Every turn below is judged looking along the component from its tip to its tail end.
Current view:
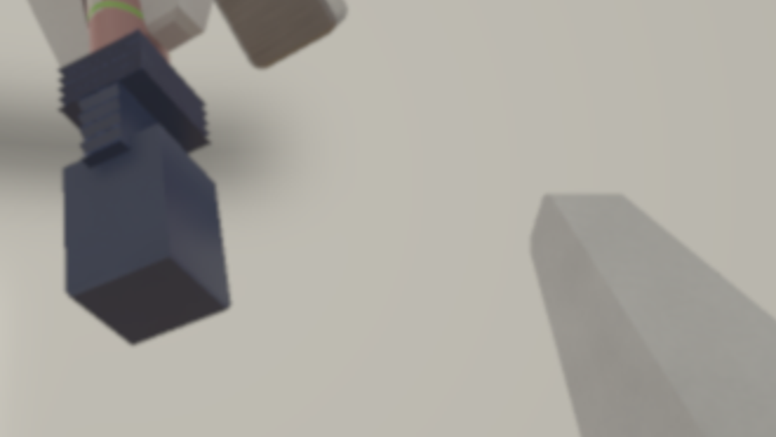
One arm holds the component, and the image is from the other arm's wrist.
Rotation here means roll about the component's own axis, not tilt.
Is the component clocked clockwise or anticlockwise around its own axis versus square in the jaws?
Clockwise
